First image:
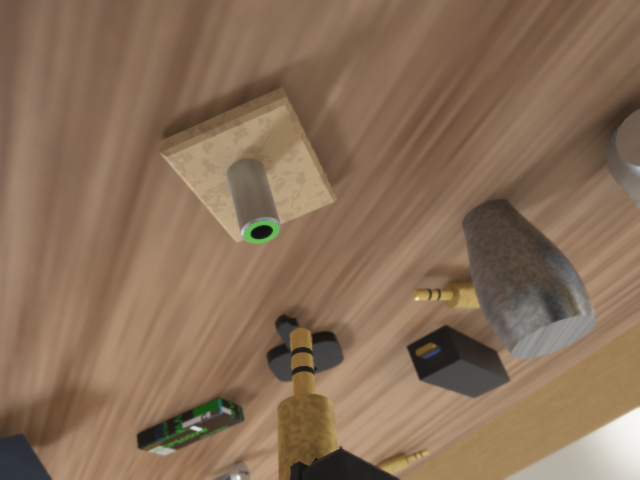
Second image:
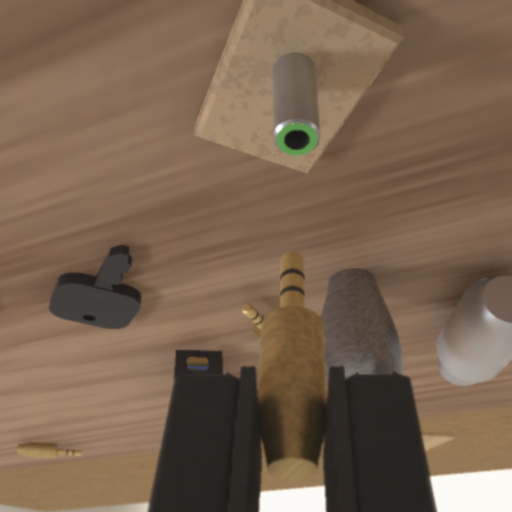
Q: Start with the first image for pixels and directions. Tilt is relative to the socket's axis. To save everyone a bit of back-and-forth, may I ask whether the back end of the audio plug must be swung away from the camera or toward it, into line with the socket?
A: Away
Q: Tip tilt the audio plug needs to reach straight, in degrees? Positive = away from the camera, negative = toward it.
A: -10°
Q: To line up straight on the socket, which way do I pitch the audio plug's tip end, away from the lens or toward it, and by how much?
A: Toward the lens, 10°
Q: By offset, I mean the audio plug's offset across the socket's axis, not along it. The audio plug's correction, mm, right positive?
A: -2 mm
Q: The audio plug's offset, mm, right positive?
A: 2 mm
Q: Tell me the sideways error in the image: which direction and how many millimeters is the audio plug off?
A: Right, 2 mm
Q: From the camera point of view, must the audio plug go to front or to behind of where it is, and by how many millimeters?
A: To front, 4 mm
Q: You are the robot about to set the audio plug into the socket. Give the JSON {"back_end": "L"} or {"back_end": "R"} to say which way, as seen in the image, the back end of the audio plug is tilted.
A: {"back_end": "L"}
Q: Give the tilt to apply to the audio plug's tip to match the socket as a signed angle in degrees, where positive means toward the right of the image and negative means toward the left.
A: -10°
